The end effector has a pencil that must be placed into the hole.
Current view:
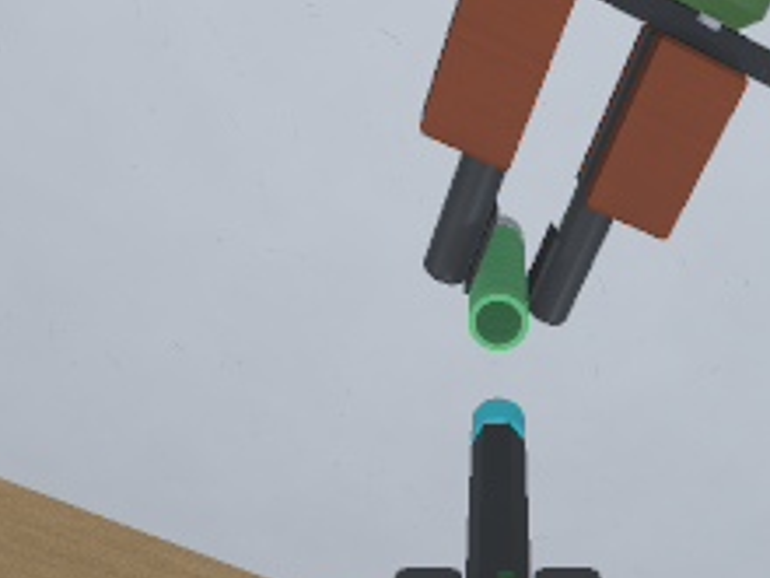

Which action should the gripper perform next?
It's lined up and straight, so push it straight in.
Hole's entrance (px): [498, 323]
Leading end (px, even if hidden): [498, 418]
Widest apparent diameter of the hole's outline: 47 px
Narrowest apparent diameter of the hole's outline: 43 px
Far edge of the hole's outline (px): [498, 344]
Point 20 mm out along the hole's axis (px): [498, 365]
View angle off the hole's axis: 26°
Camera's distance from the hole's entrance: 20.7 cm
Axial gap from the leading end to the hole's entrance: 40.8 mm
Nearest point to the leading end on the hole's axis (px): [498, 418]
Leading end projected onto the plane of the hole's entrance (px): [498, 322]
